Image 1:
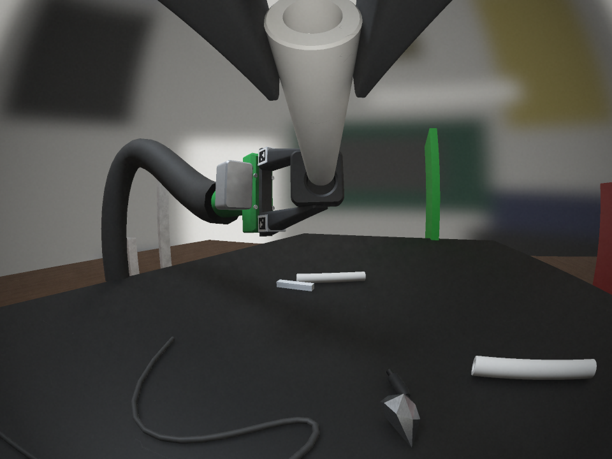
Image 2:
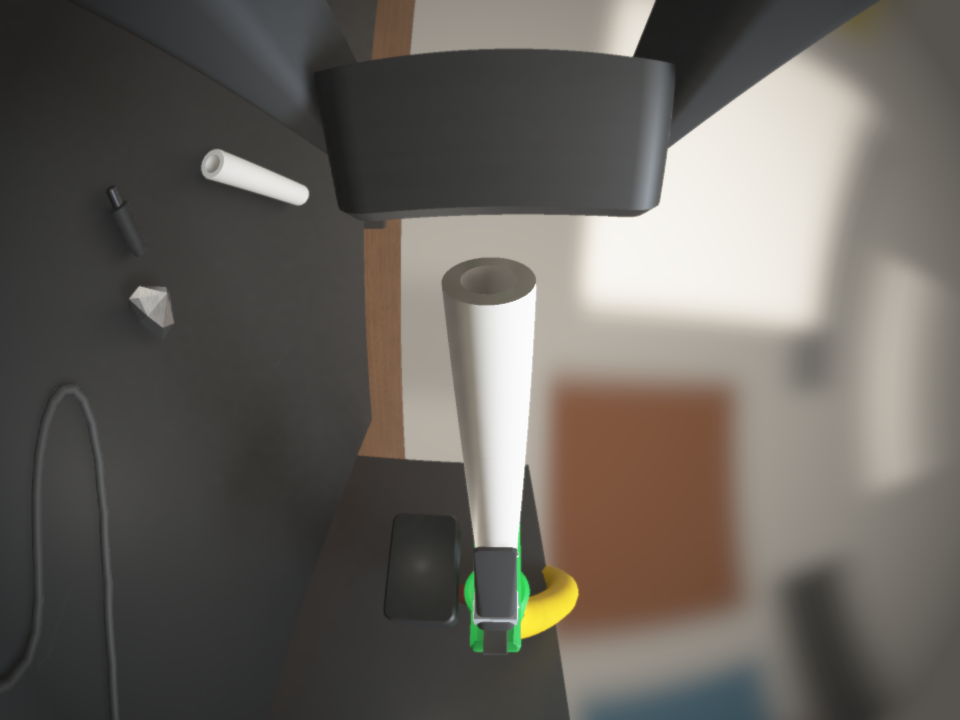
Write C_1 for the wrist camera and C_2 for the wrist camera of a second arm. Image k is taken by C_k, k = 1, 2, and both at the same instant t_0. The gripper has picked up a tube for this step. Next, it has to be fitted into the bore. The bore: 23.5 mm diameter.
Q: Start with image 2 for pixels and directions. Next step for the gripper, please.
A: It's lined up and straight, so push it straight in.
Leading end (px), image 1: [320, 172]
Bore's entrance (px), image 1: [321, 179]
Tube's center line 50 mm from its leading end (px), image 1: [319, 149]
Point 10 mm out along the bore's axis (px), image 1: [320, 177]
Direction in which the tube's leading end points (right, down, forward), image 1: [0.07, 0.01, 1.00]
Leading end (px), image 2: [488, 279]
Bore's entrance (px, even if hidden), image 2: [480, 169]
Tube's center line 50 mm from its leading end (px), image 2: [493, 429]
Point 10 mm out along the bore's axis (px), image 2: [482, 219]
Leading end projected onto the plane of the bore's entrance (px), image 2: [484, 169]
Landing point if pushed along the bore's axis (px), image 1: [320, 178]
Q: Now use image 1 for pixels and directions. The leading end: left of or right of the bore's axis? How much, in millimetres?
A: 0.0 mm
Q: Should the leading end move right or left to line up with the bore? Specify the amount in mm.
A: 0.0 mm
